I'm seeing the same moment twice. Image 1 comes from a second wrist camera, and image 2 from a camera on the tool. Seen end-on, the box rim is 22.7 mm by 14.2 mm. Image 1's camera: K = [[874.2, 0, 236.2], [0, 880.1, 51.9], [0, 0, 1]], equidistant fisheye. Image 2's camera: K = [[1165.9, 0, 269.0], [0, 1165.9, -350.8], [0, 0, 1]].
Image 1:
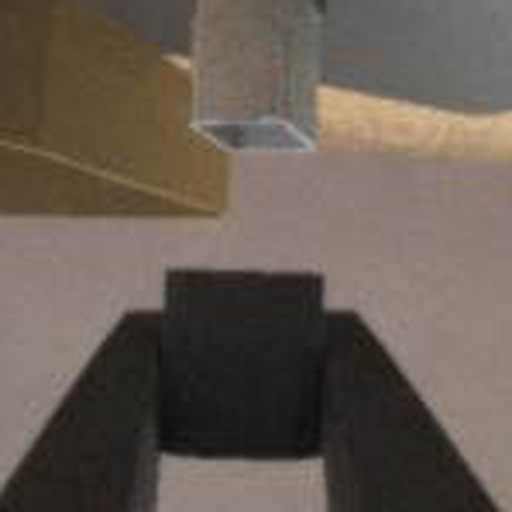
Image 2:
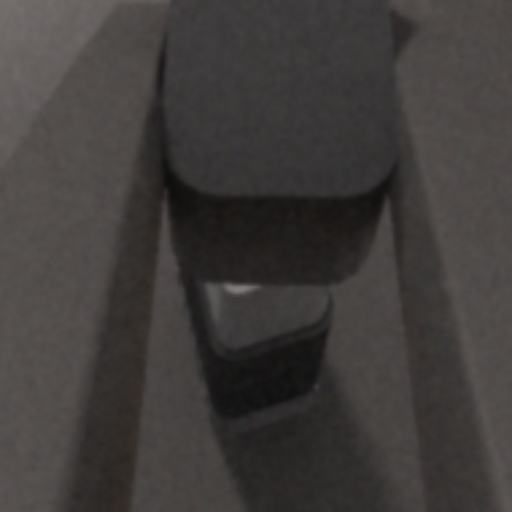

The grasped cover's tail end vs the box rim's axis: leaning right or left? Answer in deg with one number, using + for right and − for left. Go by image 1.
0

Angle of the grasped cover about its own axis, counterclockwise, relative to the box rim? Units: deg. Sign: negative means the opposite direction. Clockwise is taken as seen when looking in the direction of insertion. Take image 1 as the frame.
-17

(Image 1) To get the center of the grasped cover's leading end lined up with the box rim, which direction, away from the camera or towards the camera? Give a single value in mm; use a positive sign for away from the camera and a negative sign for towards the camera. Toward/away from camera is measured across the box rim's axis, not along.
3

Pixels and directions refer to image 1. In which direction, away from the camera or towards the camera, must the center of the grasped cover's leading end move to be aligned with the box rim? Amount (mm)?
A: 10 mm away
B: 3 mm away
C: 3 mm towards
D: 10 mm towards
B

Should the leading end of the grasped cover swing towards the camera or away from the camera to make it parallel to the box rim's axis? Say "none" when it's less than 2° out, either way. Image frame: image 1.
none

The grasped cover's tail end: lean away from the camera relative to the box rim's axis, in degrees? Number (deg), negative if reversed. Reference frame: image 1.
0
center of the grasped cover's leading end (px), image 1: (244, 275)
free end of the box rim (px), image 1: (256, 137)
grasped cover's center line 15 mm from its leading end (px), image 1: (240, 383)
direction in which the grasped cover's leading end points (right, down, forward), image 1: [0.03, -0.95, 0.30]
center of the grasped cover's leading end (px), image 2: (271, 135)
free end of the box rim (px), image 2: (256, 179)
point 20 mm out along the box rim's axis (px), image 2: (261, 106)
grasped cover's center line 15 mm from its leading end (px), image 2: (276, 71)
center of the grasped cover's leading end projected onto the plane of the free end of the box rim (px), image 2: (264, 207)
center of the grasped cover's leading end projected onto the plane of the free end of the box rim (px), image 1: (249, 133)
